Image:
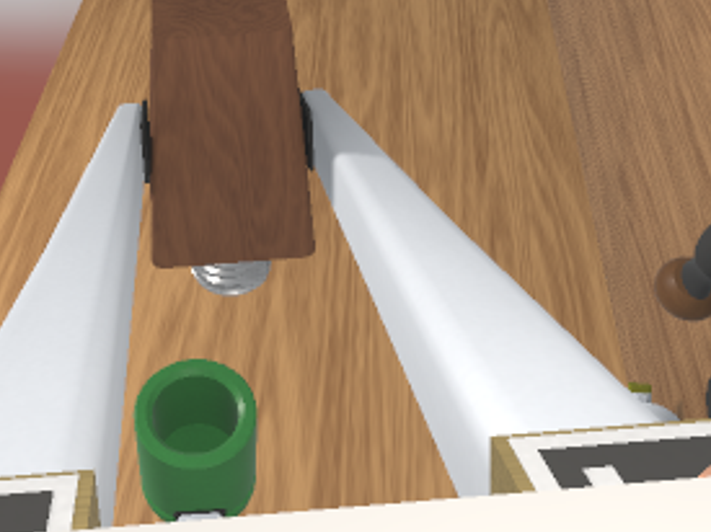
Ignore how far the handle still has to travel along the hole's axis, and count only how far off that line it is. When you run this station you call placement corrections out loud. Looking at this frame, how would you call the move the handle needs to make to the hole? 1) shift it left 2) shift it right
1

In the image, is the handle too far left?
No

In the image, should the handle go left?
Yes

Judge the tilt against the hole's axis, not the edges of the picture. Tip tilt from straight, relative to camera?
2° away from the camera.

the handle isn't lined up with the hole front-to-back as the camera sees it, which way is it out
back, away from the camera

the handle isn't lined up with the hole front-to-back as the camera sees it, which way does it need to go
forward, toward the camera

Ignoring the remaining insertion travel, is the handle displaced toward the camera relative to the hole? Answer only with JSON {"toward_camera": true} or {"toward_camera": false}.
{"toward_camera": false}
